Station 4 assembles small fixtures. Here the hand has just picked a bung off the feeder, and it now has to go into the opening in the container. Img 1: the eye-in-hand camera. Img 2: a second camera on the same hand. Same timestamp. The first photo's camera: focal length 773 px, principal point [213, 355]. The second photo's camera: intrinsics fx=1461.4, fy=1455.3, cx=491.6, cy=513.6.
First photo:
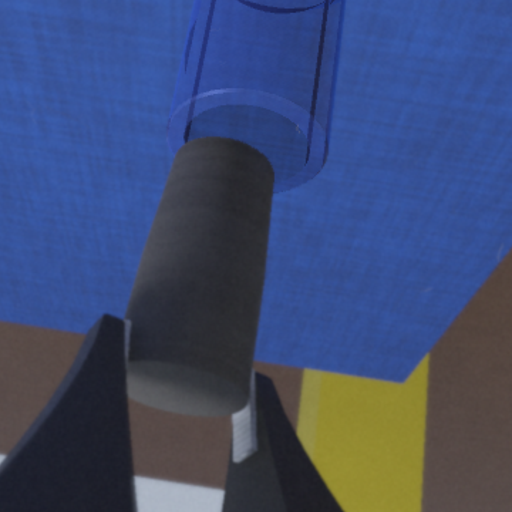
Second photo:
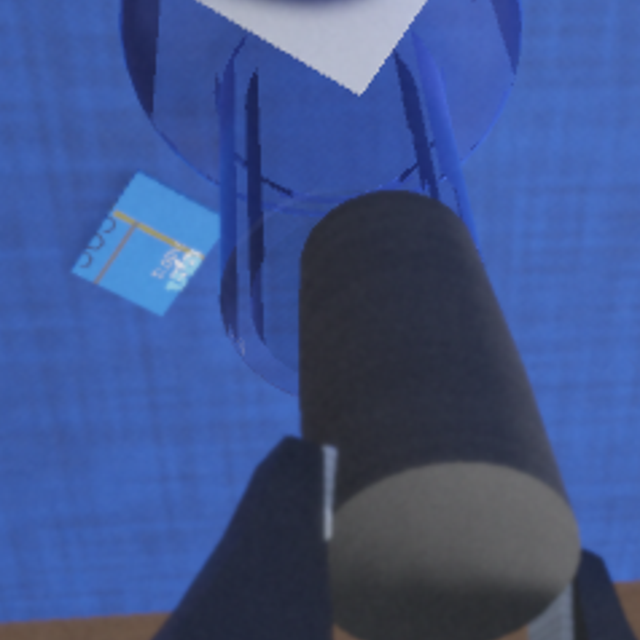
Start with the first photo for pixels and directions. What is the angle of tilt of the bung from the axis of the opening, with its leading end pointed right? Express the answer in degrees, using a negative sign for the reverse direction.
2
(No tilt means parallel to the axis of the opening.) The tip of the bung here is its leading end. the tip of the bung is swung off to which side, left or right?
right
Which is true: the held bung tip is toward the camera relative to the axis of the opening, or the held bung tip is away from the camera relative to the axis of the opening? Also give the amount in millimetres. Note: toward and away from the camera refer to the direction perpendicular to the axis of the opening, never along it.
away, 5.4 mm
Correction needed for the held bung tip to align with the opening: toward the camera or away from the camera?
toward
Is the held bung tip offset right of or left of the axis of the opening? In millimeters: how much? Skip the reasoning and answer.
left, 3.1 mm
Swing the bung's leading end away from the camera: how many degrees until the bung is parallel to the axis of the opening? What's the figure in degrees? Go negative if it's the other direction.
-1
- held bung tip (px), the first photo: [224, 170]
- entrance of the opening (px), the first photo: [246, 147]
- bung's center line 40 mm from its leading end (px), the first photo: [179, 381]
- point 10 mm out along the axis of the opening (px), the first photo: [238, 197]
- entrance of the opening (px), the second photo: [355, 304]
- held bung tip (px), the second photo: [388, 267]
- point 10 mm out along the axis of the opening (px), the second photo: [362, 362]
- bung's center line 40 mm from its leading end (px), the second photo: [443, 550]
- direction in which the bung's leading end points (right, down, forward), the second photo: [-0.16, -0.69, 0.70]
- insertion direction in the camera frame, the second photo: [-0.13, -0.68, 0.72]
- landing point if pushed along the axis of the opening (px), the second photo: [387, 259]
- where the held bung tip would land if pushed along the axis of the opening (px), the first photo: [225, 163]
